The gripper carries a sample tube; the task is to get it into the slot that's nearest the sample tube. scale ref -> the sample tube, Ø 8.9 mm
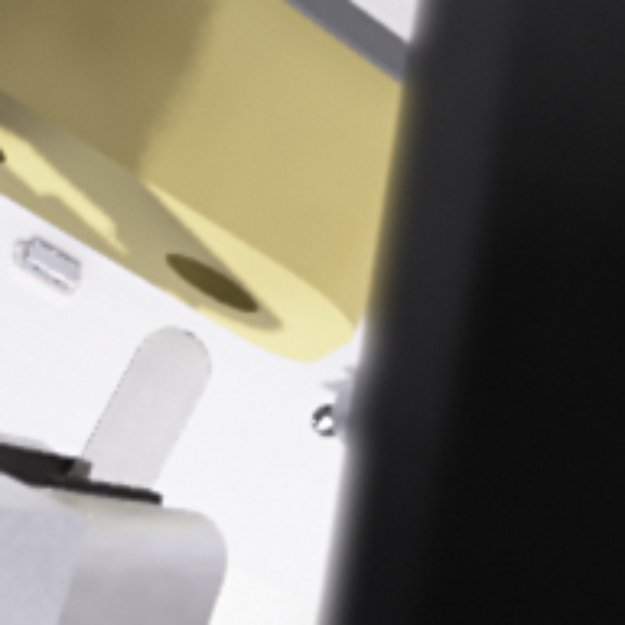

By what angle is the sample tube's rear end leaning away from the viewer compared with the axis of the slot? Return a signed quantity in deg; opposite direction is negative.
0

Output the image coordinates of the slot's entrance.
(212, 284)

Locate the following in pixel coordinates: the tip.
(190, 333)

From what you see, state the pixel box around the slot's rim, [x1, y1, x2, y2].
[165, 253, 258, 313]

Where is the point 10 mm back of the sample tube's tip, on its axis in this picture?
(150, 408)

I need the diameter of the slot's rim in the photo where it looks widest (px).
107 px

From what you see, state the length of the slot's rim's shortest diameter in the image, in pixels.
26 px

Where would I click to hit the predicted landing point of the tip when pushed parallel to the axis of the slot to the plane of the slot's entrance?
(214, 286)
